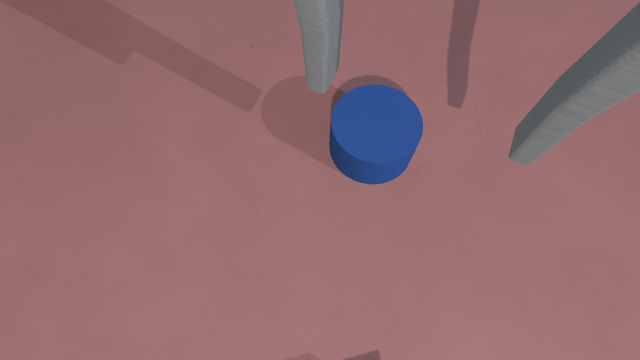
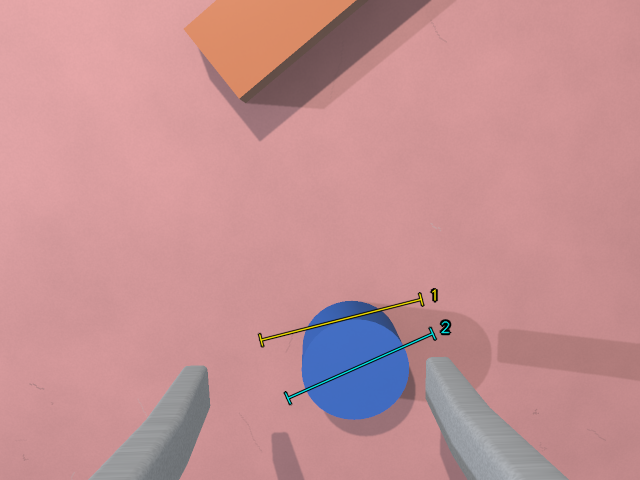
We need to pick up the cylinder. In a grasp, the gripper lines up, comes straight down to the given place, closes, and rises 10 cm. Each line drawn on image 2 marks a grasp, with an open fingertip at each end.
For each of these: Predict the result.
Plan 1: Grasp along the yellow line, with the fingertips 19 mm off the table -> It slips out as the fingers close.
